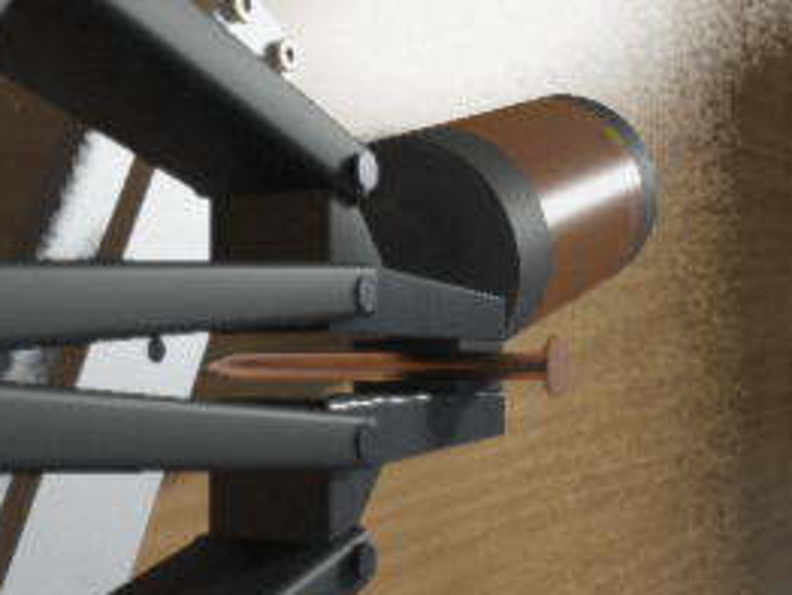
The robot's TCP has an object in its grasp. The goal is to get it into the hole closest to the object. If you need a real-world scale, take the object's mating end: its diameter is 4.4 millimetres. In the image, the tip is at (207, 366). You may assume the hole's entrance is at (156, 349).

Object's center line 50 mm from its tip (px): (467, 366)
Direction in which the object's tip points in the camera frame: [-0.91, 0.00, 0.41]
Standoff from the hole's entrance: 11.5 mm
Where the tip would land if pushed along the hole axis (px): (157, 367)
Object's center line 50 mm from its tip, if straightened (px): (455, 362)

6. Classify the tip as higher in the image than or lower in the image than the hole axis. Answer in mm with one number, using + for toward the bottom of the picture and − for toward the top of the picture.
3.1

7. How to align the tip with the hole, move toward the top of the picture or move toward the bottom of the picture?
Up

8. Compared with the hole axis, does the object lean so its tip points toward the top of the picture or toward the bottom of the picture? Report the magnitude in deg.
Up, 1 deg

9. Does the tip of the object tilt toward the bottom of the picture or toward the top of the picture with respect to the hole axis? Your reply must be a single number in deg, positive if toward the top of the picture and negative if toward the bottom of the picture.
1

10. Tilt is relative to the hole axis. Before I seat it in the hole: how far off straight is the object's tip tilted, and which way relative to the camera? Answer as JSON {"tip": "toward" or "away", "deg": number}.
{"tip": "toward", "deg": 5}

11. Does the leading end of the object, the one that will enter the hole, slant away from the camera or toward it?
toward
